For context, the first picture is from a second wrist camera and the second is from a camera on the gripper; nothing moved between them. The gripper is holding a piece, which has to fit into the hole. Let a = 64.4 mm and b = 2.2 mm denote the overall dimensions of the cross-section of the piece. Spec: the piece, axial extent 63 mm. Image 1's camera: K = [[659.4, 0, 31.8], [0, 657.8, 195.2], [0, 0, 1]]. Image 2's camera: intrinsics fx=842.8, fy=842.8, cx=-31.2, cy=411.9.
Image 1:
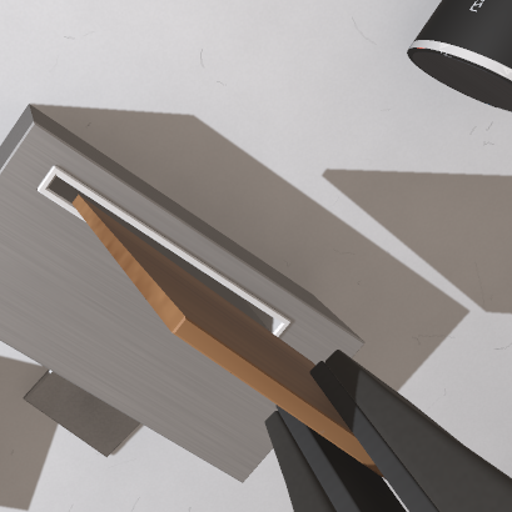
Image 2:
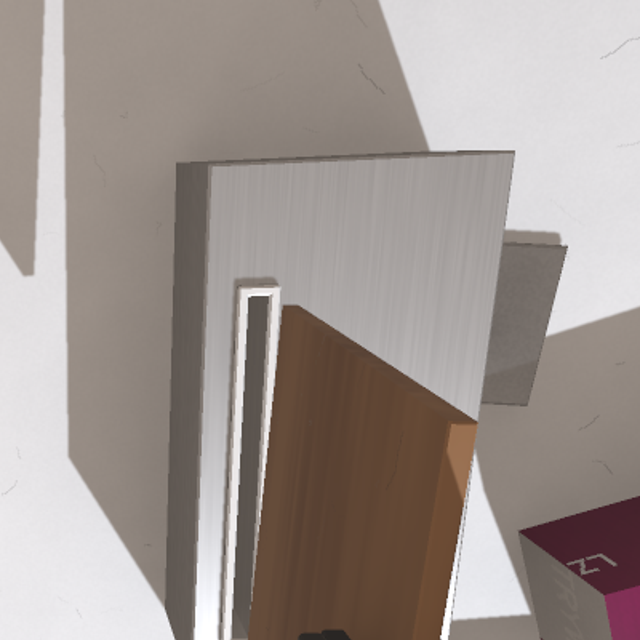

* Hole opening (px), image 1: [169, 258]
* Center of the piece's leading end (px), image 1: [197, 285]
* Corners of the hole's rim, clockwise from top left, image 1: [56, 176], [282, 323], [273, 334], [48, 188]
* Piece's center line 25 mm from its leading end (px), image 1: [248, 335]
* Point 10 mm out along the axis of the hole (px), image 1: [180, 275]
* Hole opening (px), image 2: [249, 479]
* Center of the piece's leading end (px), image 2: [268, 504]
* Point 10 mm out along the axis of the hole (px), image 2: [265, 501]
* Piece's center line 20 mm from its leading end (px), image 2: [296, 558]
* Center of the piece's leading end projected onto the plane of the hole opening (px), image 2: [244, 470]
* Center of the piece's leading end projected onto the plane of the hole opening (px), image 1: [178, 259]

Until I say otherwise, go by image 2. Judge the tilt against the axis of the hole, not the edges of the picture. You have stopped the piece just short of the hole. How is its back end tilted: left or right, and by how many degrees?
Left, 5.2°

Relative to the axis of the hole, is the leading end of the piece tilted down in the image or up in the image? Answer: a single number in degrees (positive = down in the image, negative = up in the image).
+1.1

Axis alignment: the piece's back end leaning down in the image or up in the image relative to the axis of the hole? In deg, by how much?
1.1° up

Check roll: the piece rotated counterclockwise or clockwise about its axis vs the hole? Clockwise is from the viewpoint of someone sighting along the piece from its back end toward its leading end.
Clockwise

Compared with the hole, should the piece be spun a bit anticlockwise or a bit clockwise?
anticlockwise

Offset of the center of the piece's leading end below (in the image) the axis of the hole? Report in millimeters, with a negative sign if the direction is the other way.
-1.7

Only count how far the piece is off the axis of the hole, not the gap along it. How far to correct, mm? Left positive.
-1.1 mm
